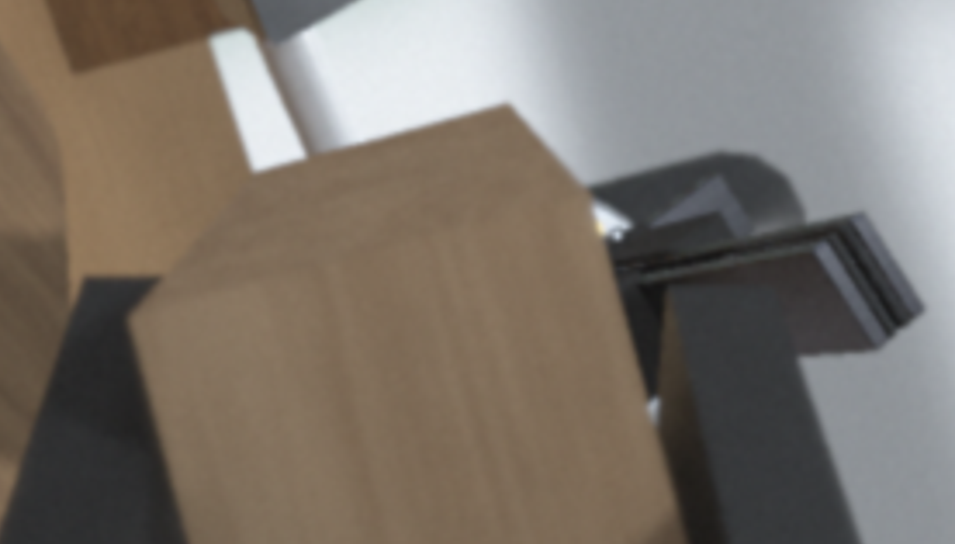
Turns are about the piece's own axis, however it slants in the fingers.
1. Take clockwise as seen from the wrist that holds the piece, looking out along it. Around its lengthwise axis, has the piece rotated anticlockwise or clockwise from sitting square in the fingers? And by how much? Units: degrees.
16° anticlockwise
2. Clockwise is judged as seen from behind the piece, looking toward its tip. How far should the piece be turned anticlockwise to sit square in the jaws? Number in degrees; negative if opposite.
-16
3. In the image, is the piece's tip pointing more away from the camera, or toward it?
Away
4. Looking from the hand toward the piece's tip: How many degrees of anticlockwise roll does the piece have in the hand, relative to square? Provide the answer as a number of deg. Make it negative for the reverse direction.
16
